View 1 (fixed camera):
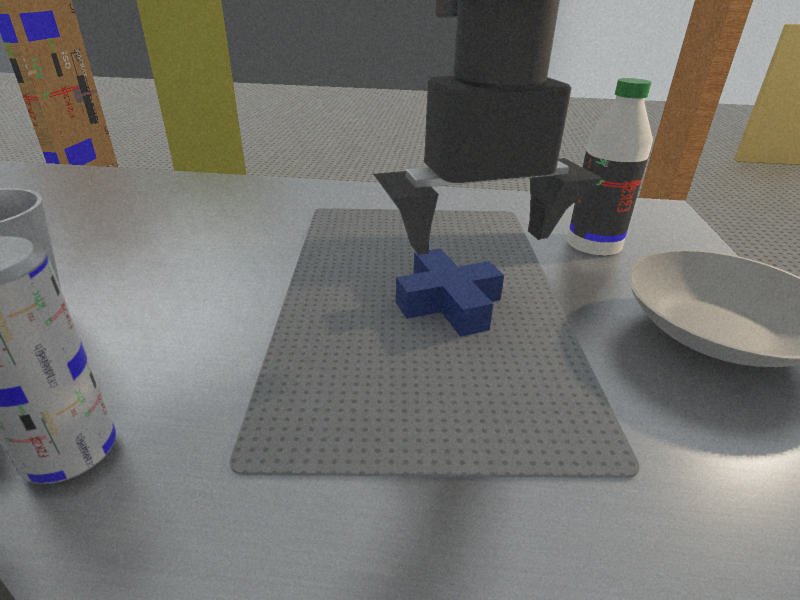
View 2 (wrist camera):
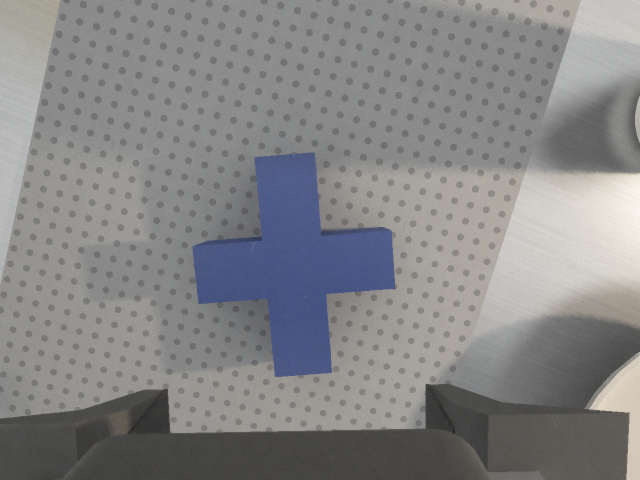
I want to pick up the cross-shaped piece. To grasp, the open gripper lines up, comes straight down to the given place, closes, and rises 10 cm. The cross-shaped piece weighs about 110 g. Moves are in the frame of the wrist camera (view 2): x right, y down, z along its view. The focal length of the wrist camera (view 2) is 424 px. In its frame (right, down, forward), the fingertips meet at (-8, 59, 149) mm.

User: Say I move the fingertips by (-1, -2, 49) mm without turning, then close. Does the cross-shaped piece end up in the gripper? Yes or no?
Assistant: No
